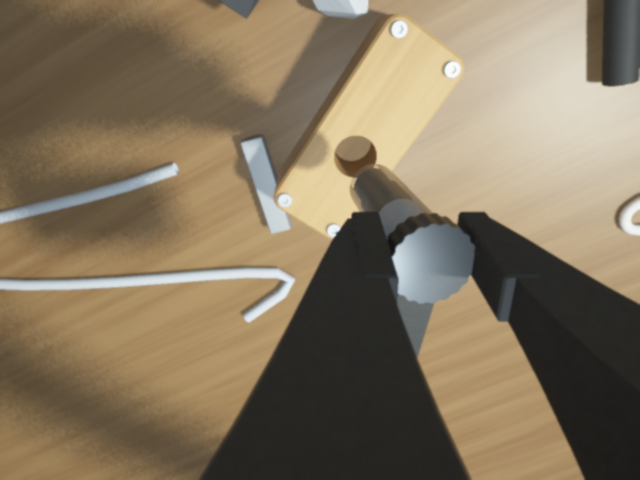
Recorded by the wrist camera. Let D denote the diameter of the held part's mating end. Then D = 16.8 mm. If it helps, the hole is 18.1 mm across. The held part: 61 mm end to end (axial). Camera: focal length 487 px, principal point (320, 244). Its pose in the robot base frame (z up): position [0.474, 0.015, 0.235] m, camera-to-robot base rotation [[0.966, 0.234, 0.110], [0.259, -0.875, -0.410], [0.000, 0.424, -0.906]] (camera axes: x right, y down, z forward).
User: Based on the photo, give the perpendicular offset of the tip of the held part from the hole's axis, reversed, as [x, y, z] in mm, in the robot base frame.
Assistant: [-3.6, -0.2, 0.0]
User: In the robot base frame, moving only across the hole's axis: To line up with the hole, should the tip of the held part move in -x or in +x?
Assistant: -x
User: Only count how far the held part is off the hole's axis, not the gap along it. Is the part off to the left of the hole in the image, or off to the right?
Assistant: It's off to the right.
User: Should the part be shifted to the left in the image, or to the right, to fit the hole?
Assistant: It should be shifted to the left.
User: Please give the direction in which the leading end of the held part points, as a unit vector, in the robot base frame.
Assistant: [-0.13, -0.05, -0.99]
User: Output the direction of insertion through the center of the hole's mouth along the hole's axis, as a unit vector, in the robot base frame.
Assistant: [0.00, 0.00, -1.00]
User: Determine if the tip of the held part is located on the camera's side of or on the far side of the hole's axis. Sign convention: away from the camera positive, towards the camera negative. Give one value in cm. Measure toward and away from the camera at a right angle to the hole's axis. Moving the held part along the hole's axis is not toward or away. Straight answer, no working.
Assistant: 0.17
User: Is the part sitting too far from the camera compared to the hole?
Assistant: Yes
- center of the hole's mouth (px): (355, 156)
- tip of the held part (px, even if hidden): (372, 186)
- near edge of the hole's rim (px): (349, 136)
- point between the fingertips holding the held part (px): (417, 230)
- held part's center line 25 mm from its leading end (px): (391, 211)
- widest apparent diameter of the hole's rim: 44 px
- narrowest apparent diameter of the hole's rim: 42 px
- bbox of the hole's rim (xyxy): [333, 135, 377, 177]
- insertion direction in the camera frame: [0.00, -0.42, 0.91]
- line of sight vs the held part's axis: 22 deg
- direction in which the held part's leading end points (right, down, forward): [-0.14, -0.41, 0.90]
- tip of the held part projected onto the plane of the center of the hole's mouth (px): (363, 158)
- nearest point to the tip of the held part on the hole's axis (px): (362, 184)
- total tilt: 8 deg
